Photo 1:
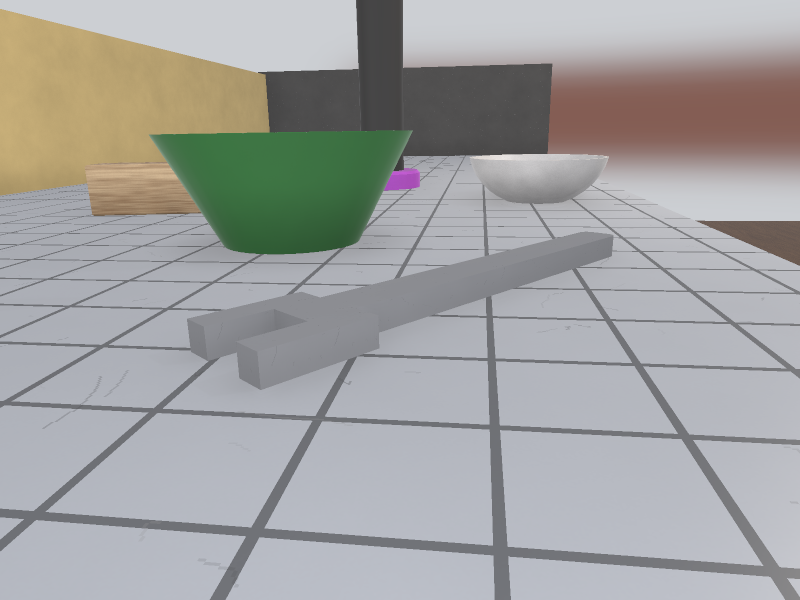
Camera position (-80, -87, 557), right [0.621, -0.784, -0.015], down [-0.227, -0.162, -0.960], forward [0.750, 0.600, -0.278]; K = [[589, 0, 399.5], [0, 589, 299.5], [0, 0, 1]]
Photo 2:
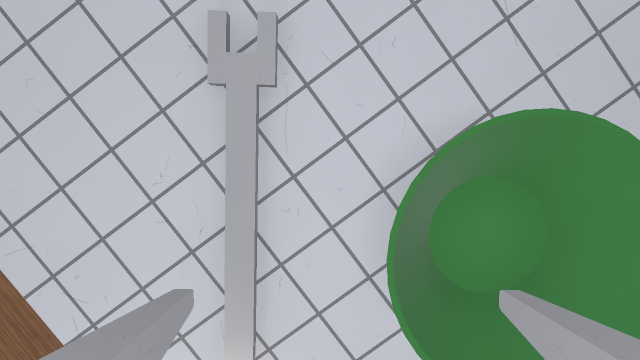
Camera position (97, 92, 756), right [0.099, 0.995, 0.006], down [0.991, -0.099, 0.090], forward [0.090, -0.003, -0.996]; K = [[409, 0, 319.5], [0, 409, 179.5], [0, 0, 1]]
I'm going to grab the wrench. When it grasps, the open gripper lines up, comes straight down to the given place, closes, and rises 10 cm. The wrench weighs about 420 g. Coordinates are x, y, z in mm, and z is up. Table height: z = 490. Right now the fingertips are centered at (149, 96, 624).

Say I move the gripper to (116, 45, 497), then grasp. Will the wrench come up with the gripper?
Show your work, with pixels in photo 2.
Open fingertips: (166, 179) and (327, 180)
Their height above the table: 7 mm
Way in: clear.
The fingers overlap it by 5 mm from their tips.
Width at the pads: 18 mm
Once gripped, the pads press on it head-on.
Weight: about 420 g
Center of mass: (241, 179), 1 mm horizontally from the middle of where it's gripped
The pads can hold that.
Answer: Yes.

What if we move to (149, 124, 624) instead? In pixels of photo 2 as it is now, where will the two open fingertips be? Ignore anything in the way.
(274, 289) and (579, 290)

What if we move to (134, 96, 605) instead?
(203, 238) and (474, 239)
